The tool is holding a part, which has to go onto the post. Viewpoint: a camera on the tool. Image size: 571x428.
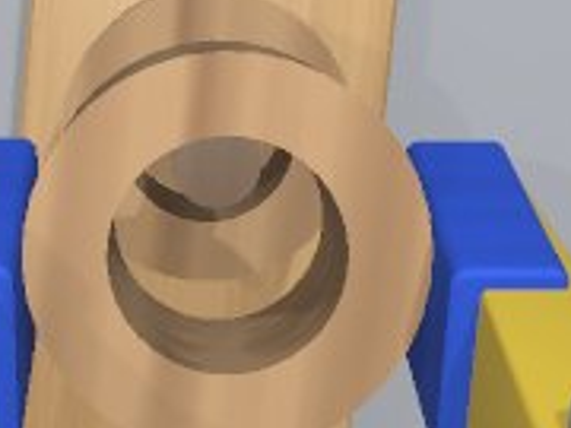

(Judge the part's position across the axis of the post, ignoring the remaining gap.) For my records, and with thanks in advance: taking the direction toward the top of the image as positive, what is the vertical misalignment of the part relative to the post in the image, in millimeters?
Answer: -4.4 mm

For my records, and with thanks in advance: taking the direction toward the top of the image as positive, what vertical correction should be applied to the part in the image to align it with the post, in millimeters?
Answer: +4.4 mm
